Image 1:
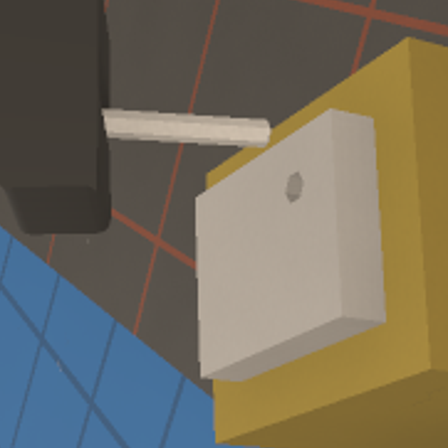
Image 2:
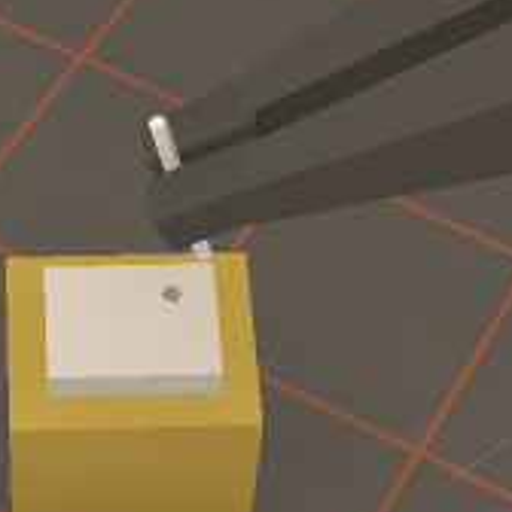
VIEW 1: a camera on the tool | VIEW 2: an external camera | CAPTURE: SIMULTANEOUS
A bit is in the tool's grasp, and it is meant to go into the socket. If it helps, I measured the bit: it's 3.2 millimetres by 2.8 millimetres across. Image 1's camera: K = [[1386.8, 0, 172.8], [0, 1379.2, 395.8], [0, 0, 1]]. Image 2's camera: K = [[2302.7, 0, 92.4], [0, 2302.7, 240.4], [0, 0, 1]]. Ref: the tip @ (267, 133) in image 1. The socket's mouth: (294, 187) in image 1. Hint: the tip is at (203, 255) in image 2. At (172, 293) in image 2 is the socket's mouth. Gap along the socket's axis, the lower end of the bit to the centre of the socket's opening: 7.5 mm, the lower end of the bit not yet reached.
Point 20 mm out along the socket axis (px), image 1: (149, 160)
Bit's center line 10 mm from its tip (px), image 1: (184, 128)
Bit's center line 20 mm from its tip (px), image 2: (181, 192)
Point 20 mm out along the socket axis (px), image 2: (176, 229)
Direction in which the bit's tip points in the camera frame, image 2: [0.23, 0.57, 0.79]
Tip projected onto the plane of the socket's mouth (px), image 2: (201, 279)
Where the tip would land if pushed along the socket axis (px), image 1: (320, 144)

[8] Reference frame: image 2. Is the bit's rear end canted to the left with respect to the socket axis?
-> Yes

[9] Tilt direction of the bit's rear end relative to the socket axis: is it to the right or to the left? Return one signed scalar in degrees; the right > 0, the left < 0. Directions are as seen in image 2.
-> -14

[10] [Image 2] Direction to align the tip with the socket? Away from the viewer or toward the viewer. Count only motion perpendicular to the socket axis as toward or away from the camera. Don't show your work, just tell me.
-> Toward

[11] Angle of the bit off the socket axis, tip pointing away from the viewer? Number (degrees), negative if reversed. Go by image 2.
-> +3

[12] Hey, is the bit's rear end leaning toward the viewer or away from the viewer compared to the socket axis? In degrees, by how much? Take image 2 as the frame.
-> 3 degrees toward

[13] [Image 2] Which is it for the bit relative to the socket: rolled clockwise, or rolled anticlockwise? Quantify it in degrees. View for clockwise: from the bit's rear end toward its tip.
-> Unclear from this view: probably between 25 degrees clockwise and 12 degrees anticlockwise. A closer look or another angle would help.
